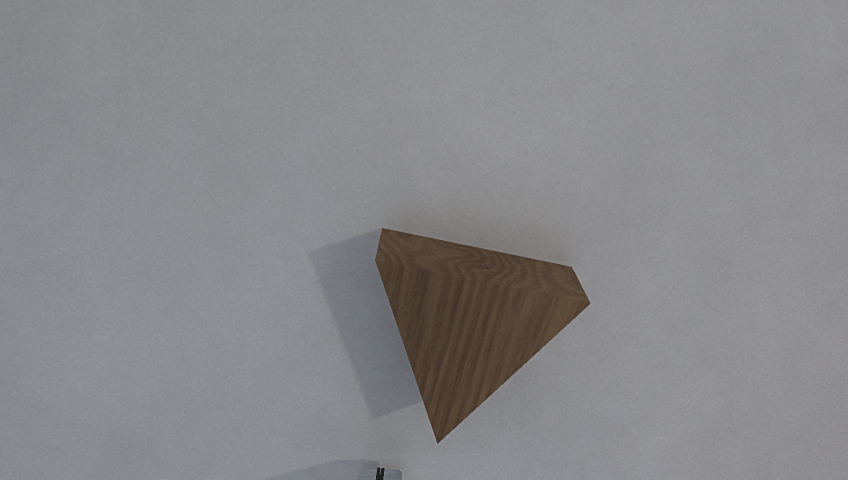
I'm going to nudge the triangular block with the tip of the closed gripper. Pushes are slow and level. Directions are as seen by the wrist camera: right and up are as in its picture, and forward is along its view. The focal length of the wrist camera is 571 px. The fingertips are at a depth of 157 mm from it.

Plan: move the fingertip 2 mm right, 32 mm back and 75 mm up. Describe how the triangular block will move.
It slides, and turns clockwise by about 10° (seen from above).
